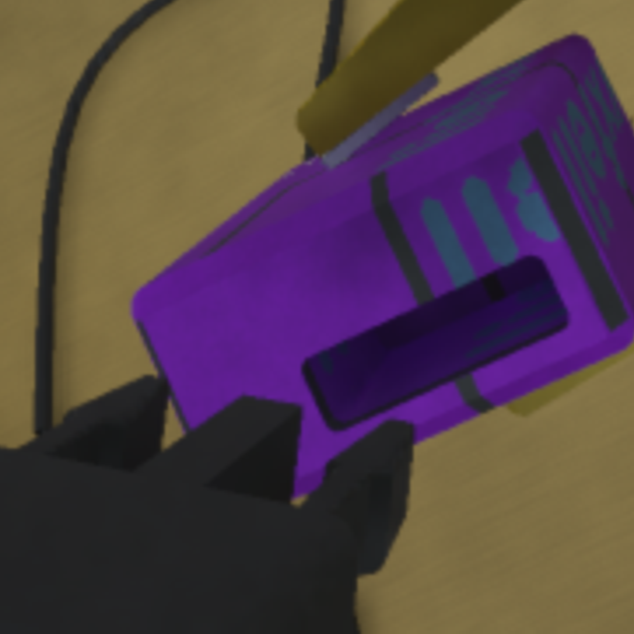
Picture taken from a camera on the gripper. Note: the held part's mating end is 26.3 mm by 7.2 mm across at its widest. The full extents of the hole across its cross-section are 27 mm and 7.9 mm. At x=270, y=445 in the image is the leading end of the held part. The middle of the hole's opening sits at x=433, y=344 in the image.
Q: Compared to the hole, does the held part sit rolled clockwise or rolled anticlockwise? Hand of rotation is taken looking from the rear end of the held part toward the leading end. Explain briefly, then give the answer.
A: Across its leading end, its midline runs from x=264, y=493 to x=275, y=397
Matched to the hole, that would run from x=286, y=490 to x=253, y=400
So it's rolled about 31° clockwise
Answer: Clockwise

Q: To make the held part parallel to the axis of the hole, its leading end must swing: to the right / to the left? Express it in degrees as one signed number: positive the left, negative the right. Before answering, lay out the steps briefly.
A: Leading end at x=270, y=445
20 mm back along its center line: x=129, y=561
If it were straight, that would be at x=149, y=608
The difference has a component of 22.5 px to the left
At about 15.02 px/mm, that's 22.5 / 15.02 = 1.5 mm
Its rear end leans asin(1.5 / 20) = 4° that way, so its leading end points to the right
Answer: +4

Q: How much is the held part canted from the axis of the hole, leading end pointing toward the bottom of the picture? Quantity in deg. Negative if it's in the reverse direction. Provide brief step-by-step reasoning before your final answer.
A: Leading end at x=270, y=445
20 mm back along its center line: x=129, y=561
If it were straight, that would be at x=149, y=608
The difference has a component of 42.2 px toward the top of the picture
At about 16.0 px/mm, that's 42.2 / 16.0 = 2.6 mm
Its rear end leans asin(2.6 / 20) = 7° that way, so its leading end points toward the bottom of the picture
Answer: +7

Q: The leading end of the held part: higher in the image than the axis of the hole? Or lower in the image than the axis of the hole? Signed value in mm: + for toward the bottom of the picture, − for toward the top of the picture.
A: -1.4

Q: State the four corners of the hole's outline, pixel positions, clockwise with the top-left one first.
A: x=296, y=362, x=538, y=249, x=574, y=325, x=330, y=437

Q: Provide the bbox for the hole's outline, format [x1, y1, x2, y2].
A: [296, 249, 574, 437]

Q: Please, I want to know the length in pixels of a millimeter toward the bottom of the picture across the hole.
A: 10.4

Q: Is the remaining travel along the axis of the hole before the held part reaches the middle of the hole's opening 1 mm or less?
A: No

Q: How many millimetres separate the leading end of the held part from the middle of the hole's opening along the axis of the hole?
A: 22.7 mm

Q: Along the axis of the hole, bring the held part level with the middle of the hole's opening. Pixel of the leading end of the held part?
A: x=358, y=326
